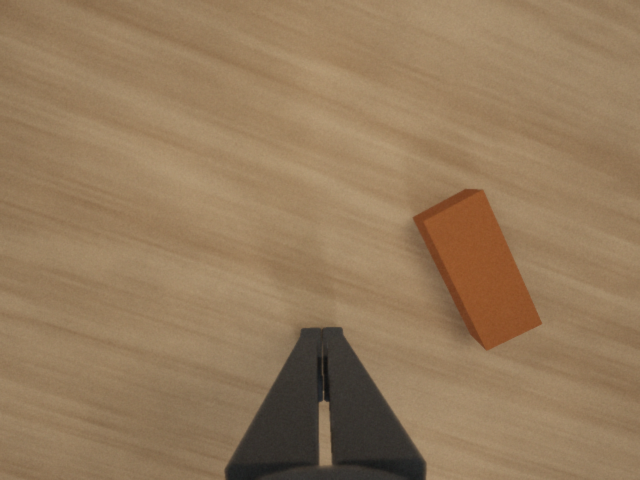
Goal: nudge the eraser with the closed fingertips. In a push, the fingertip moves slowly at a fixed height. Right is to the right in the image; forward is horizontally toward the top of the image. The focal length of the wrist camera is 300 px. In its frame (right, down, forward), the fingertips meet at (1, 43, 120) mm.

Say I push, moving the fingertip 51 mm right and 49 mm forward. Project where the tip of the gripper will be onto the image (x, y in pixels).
(461, 226)

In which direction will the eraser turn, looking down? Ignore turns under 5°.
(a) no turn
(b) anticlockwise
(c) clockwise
c
